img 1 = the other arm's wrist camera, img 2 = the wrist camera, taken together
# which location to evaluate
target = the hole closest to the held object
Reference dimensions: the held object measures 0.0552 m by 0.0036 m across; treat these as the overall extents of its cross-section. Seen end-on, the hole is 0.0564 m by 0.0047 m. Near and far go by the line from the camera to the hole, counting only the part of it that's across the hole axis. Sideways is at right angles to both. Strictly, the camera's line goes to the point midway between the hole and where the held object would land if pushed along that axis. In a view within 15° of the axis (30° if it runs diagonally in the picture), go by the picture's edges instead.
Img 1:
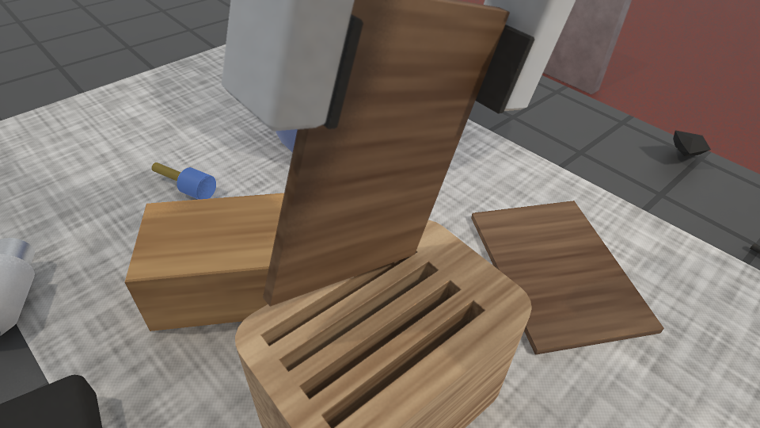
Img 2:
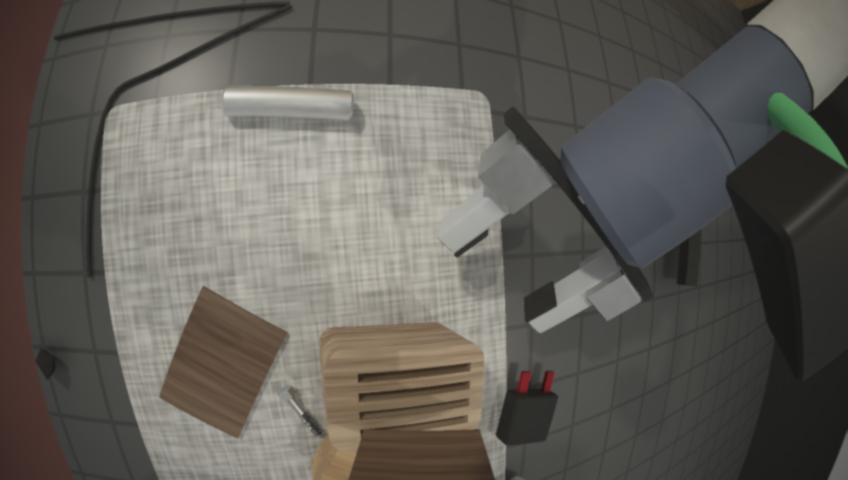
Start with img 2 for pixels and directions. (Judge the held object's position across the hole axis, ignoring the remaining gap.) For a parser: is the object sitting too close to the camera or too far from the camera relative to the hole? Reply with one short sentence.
It is too close to the camera.
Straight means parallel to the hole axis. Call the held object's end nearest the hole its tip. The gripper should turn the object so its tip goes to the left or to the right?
So the tip goes to the left.
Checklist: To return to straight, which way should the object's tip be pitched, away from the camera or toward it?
The tip should be pitched 9° toward the camera.
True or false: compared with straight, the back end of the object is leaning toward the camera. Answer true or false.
true
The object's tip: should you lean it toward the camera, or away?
toward
